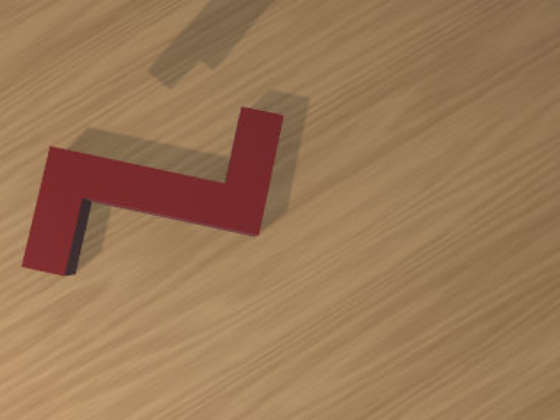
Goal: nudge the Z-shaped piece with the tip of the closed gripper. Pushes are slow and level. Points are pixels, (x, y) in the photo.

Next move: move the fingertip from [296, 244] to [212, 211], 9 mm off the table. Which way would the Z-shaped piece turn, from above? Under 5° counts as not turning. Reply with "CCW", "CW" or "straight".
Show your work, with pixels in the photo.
In the photo, it goes mostly left.
The center of mass is at [155, 193].
The push's line passes through the center of mass.
Pushing left, through the center of mass, slides it with almost no turn.
Answer: straight
